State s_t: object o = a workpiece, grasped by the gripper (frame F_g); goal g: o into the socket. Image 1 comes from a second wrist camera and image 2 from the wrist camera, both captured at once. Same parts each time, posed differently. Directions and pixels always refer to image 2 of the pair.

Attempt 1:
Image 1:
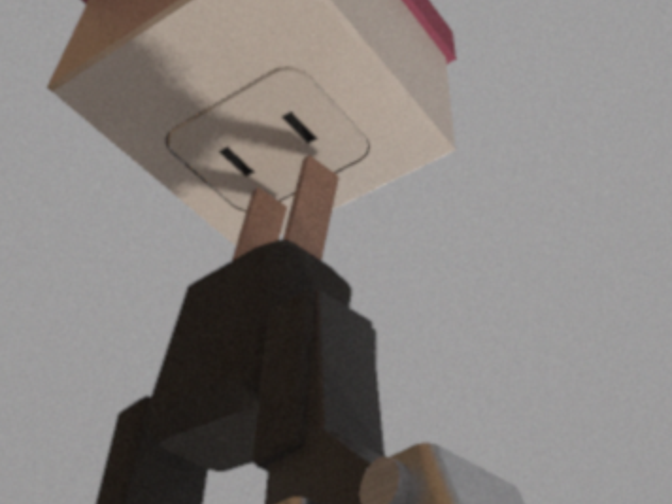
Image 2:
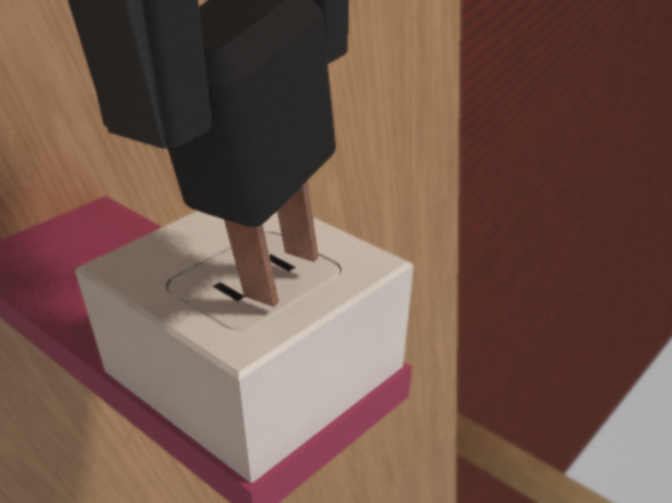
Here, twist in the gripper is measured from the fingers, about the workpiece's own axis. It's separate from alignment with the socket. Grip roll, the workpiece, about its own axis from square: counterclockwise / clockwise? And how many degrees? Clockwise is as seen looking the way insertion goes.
0°
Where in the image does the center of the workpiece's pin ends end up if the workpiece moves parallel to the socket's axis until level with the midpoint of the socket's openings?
(283, 290)

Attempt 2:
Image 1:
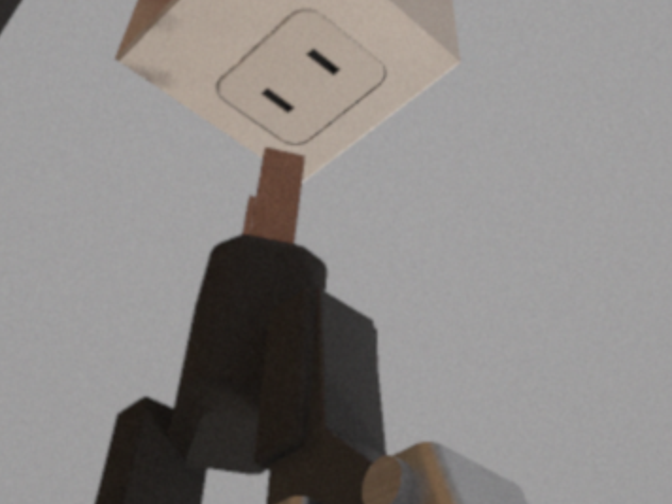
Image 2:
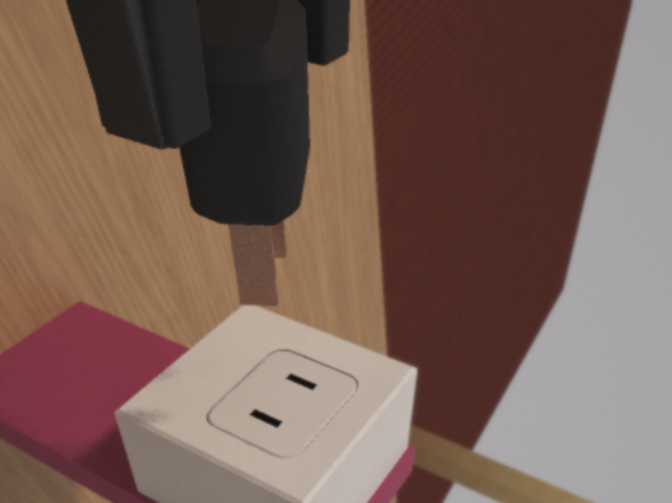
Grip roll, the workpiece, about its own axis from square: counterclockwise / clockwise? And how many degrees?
counterclockwise, 28°
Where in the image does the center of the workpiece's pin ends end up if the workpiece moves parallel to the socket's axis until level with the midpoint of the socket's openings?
(272, 394)

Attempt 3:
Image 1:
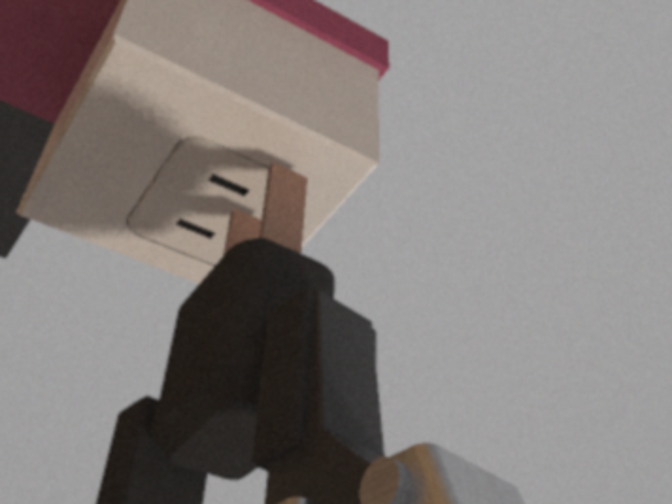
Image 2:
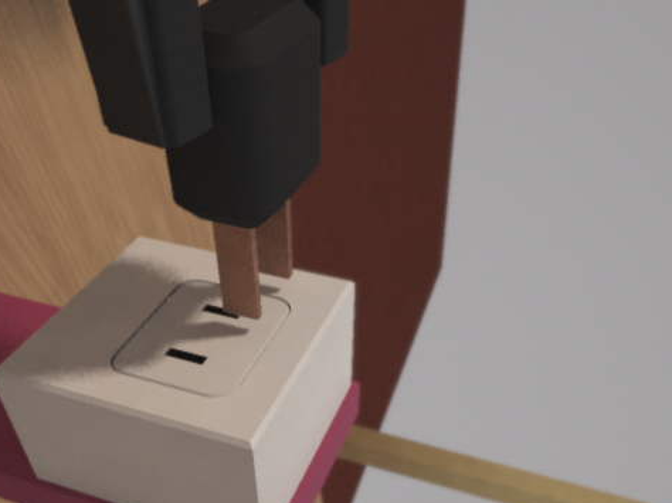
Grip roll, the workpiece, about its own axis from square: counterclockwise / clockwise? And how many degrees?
counterclockwise, 11°
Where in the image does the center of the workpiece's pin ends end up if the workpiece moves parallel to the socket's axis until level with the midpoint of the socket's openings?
(260, 305)

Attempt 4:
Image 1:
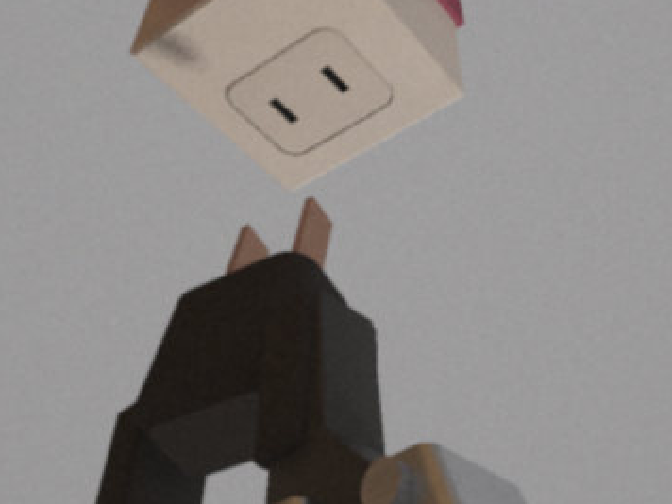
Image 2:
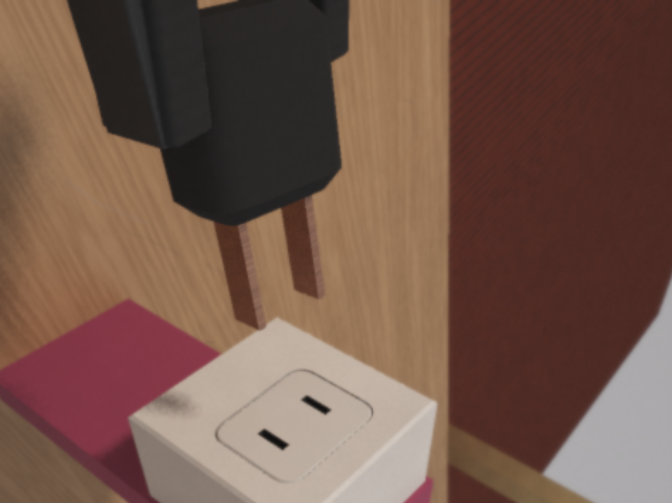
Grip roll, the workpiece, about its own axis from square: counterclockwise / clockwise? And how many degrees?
clockwise, 14°
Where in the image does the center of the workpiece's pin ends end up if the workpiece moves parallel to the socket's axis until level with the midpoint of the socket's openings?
(288, 435)
